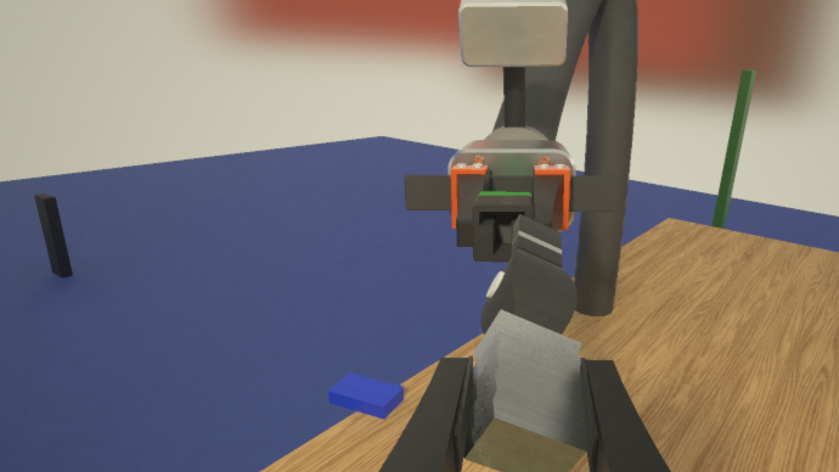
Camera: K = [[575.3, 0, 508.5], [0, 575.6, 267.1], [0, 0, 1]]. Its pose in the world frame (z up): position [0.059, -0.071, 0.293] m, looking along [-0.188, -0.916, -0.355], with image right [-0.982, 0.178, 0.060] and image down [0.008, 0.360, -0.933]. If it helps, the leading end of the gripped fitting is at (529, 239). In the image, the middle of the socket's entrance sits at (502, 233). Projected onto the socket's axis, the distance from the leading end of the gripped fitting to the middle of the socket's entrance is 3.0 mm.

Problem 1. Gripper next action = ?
Tilt the gripped fitting's tail end 17° toward the top of the picture, pivoting on its leading end. Roll it 27° anticlockwise, as seen from its tail end. Shift the gripped fitting 9 mm to the left and 1 mm toward the top of the picture. Then guide it straight in.
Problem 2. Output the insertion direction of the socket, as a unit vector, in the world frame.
[-0.22, -0.97, -0.07]
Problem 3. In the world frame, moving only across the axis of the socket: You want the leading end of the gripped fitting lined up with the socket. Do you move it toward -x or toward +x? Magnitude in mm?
+x, 9 mm
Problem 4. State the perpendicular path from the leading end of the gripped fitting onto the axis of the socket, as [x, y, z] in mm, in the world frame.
[9.3, -2.1, 0.6]
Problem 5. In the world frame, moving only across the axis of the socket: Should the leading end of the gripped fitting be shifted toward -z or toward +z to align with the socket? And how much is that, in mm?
+z, 1 mm
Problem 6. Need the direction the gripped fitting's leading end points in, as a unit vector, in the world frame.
[-0.20, -0.95, 0.23]
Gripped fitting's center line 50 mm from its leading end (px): (527, 337)
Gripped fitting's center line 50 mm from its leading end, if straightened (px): (529, 287)
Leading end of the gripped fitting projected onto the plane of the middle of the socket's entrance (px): (529, 237)
